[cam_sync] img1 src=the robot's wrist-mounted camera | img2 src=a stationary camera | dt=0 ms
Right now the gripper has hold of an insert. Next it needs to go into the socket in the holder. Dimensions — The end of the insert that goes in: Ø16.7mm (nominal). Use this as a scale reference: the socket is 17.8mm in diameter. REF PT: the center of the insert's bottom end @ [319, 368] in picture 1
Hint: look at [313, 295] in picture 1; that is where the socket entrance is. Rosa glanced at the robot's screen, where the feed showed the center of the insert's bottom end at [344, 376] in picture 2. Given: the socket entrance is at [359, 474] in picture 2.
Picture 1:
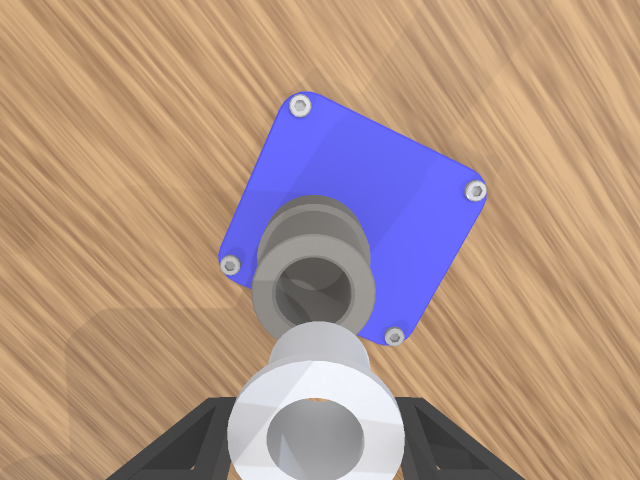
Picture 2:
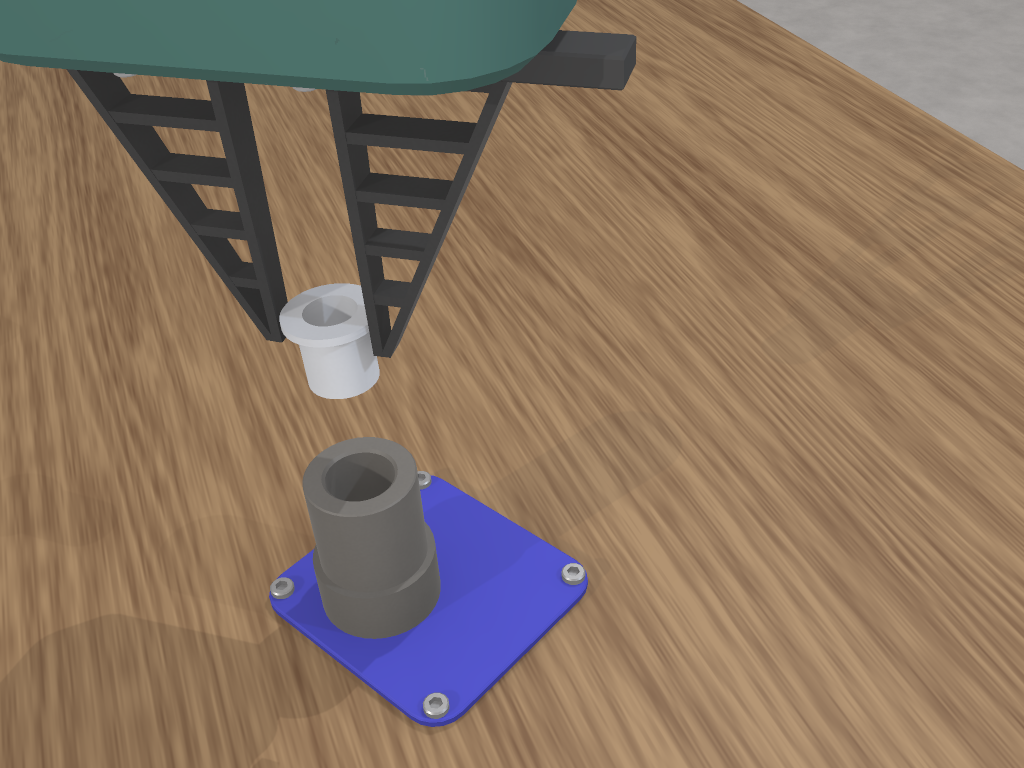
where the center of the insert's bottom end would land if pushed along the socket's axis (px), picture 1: [318, 297]
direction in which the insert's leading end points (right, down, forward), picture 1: [0.03, -0.24, 0.97]
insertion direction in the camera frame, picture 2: [0.05, 0.77, 0.63]
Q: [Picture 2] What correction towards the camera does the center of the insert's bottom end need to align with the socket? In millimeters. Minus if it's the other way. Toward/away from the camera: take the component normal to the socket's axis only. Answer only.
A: -0.9
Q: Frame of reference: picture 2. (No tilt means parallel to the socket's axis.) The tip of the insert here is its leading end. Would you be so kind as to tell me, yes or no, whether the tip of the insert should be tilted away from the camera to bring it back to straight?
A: Yes
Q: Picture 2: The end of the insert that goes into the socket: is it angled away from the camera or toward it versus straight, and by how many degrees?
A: Toward the camera, 2°
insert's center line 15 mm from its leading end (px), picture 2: [332, 324]
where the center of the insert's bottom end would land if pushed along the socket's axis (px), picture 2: [362, 476]
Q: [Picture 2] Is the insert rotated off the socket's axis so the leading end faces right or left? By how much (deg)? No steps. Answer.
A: right, 1°
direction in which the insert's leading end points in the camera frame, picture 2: [0.08, 0.79, 0.61]
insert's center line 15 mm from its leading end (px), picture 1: [316, 423]
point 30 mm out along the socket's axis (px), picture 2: [342, 382]
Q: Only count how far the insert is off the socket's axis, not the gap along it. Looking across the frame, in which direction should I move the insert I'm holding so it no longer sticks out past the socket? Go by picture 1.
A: To the left.
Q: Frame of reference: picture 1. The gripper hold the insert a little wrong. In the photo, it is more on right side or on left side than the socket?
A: Right side
